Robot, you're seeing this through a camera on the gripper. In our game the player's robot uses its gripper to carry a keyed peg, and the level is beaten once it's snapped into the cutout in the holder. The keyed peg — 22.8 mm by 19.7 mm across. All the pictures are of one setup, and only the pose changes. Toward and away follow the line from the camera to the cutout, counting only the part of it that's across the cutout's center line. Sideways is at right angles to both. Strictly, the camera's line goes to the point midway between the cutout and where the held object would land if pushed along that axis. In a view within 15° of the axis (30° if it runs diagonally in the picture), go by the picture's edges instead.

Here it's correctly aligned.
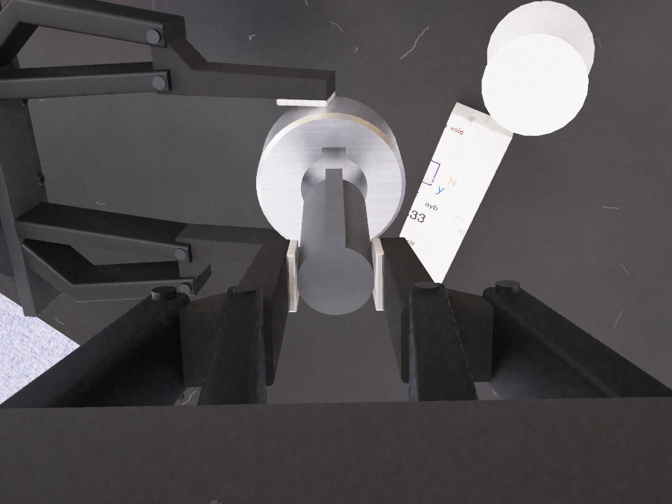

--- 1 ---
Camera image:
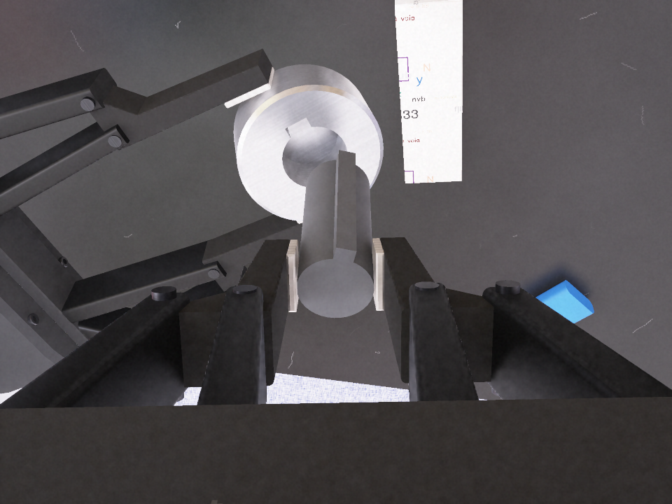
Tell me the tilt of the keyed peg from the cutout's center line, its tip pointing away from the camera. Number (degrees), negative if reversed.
-2

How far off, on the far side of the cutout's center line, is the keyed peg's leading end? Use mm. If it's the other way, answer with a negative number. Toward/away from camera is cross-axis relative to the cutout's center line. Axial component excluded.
-0.1

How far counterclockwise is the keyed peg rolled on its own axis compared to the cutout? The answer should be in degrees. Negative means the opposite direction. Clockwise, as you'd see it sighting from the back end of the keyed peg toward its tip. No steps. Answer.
-38

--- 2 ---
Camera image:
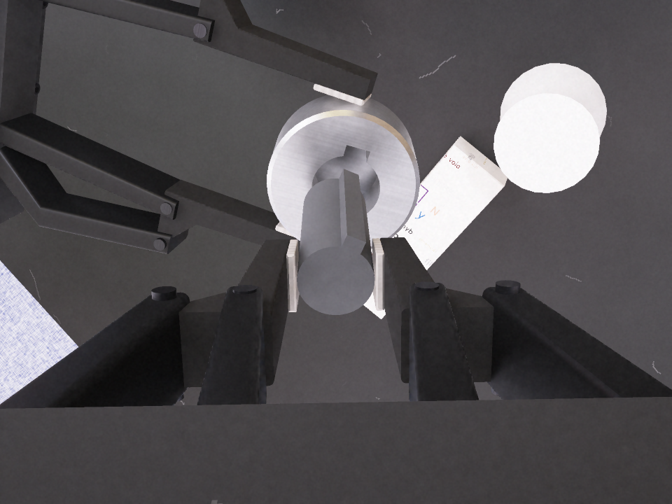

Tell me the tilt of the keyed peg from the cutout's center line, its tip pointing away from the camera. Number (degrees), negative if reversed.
0

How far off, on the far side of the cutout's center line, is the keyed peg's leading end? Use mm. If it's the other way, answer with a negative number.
2.1

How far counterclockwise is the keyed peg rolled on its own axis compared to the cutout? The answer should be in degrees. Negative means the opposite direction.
-7

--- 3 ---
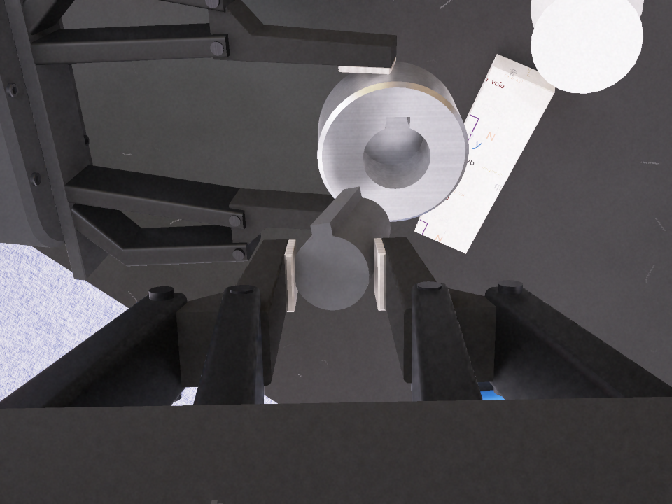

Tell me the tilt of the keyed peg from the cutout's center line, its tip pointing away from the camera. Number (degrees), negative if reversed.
17

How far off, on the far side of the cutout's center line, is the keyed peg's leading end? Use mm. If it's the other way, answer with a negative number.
12.5

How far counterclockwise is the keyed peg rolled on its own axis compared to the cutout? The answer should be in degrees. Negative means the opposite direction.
12

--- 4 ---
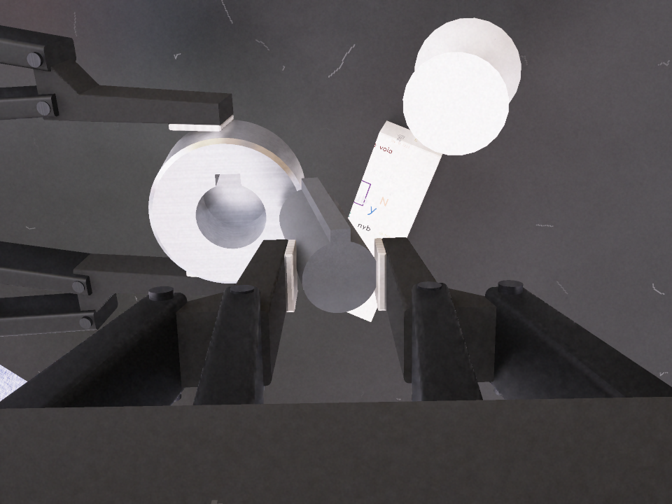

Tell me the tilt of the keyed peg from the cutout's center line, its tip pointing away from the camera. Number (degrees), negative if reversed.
5

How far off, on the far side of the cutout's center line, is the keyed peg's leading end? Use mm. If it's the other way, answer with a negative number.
-4.0

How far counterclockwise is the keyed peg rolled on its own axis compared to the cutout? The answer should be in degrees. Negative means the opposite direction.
-1

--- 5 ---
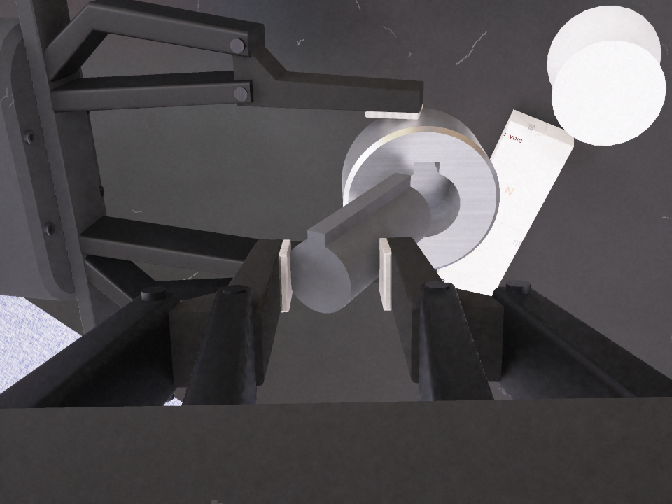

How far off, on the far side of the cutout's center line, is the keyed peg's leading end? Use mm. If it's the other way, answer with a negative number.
-3.3

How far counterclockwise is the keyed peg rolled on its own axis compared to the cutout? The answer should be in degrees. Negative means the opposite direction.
0

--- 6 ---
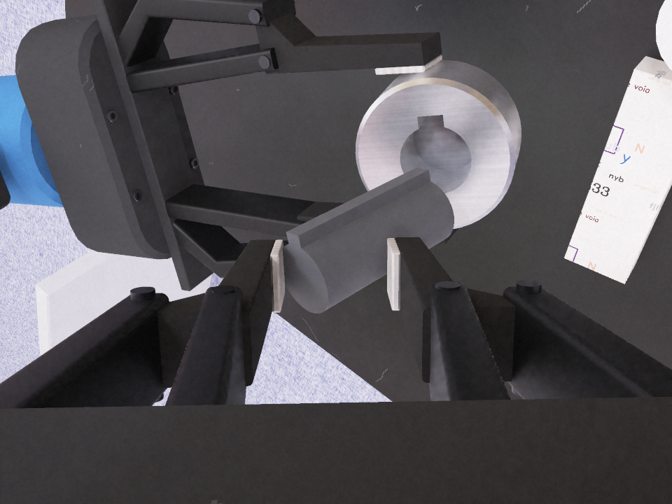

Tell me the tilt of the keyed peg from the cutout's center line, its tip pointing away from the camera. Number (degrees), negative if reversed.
-17

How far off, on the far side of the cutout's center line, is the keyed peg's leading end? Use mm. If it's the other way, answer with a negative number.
7.5

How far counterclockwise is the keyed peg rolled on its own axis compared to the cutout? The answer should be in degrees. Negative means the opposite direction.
2

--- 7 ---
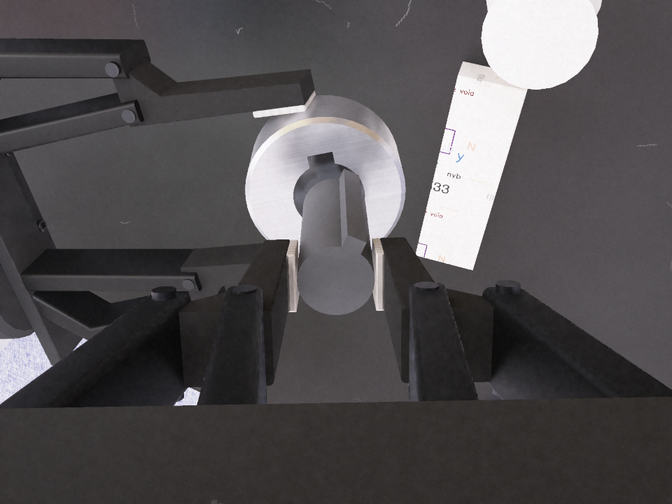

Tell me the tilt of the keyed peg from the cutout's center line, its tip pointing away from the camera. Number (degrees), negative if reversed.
3

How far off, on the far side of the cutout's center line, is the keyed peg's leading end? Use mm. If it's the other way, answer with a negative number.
3.6

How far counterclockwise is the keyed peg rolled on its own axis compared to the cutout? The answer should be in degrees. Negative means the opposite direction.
-35
